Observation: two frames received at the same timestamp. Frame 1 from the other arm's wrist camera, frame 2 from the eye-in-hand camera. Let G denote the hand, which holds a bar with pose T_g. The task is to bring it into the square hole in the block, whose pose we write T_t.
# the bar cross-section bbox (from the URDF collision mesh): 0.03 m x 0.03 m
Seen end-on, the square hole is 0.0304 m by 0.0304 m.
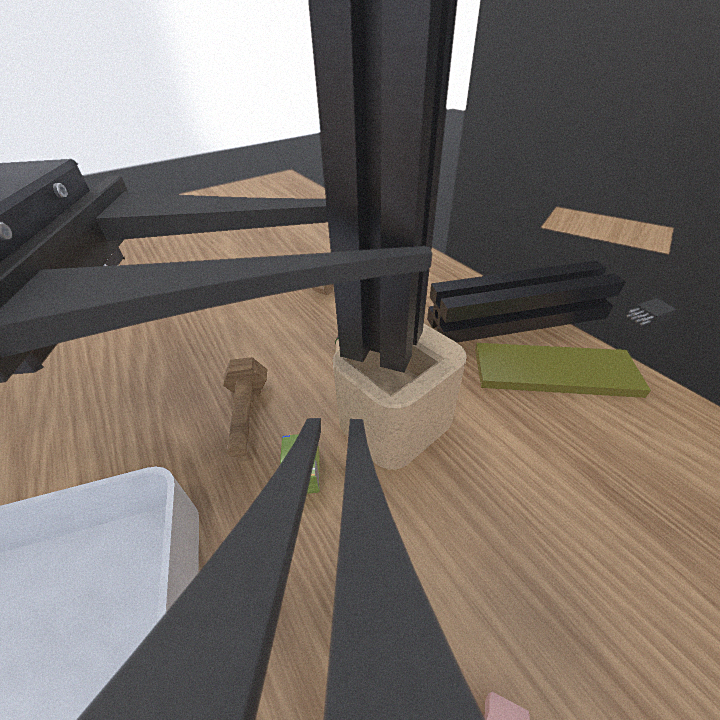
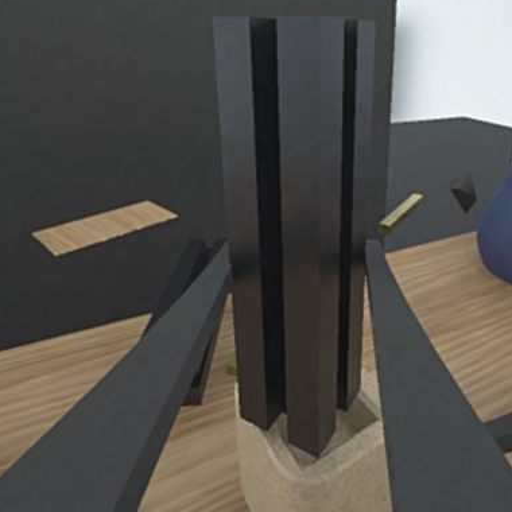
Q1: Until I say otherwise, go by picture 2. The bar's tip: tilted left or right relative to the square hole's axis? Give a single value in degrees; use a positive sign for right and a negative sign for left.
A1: 0
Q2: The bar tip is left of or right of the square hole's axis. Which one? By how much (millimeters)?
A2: 5.5 mm left
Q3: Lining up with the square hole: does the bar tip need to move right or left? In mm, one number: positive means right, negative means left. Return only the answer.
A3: 5.5
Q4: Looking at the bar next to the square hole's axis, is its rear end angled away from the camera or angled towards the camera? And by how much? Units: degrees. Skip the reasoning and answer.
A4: 0°
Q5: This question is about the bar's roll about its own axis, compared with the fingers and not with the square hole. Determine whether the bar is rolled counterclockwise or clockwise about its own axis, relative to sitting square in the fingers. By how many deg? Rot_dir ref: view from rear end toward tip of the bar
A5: 28° clockwise
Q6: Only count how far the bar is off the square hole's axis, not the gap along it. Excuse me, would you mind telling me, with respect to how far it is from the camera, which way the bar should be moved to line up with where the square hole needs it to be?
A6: Farther from the camera
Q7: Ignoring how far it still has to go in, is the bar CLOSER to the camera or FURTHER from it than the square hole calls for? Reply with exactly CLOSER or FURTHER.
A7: CLOSER
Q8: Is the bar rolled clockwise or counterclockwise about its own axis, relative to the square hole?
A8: counterclockwise
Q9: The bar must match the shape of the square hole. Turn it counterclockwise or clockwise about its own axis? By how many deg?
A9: 27° clockwise
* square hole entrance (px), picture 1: [391, 357]
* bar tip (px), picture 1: [382, 343]
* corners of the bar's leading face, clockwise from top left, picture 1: [364, 318], [422, 331], [404, 372], [340, 356]
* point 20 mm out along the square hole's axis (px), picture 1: [392, 322]
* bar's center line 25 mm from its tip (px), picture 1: [383, 298]
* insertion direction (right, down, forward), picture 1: [0.03, 0.73, 0.68]
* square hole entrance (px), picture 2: [318, 405]
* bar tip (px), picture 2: [302, 403]
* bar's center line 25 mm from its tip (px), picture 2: [302, 342]
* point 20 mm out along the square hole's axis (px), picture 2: [318, 358]
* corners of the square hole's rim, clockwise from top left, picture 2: [260, 396], [329, 361], [379, 414], [304, 462]
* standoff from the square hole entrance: 4.3 mm
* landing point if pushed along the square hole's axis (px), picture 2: [302, 413]
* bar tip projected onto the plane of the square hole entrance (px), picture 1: [382, 350]
